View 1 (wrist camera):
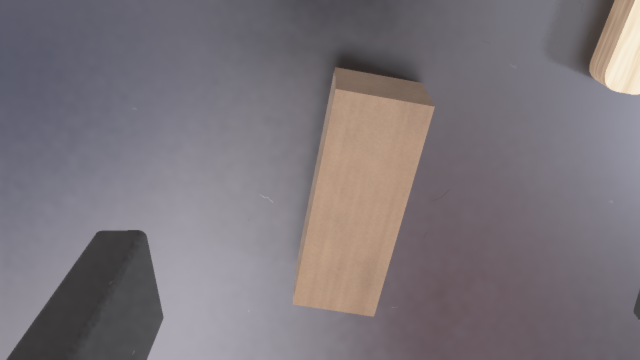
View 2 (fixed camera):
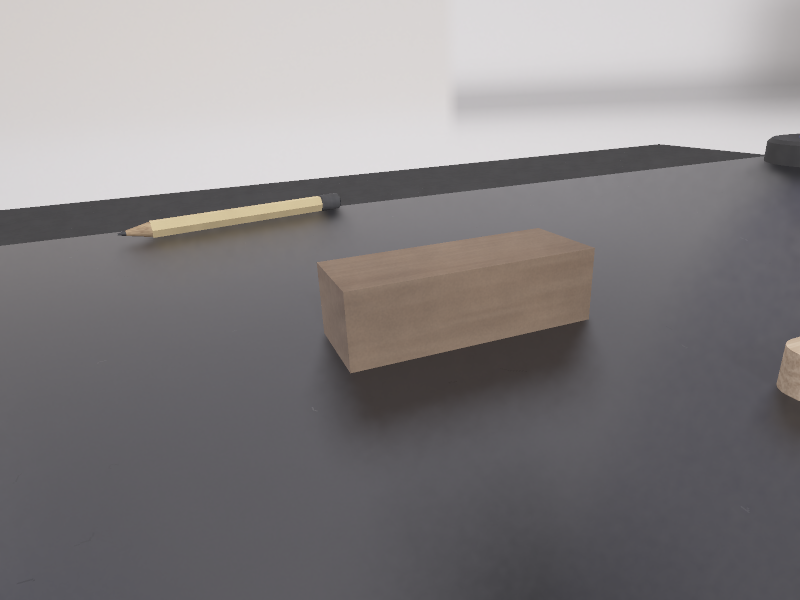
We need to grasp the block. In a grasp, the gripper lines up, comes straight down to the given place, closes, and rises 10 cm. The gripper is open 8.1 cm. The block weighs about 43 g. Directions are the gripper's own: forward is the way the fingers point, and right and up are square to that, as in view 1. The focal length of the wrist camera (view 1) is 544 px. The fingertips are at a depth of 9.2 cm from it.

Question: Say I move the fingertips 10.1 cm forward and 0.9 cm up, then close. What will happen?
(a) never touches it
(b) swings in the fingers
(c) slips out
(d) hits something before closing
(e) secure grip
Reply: c

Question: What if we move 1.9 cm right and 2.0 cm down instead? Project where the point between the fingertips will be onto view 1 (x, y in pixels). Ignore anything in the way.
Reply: (497, 358)

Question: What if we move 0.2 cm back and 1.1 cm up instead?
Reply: (399, 219)

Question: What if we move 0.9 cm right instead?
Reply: (451, 268)
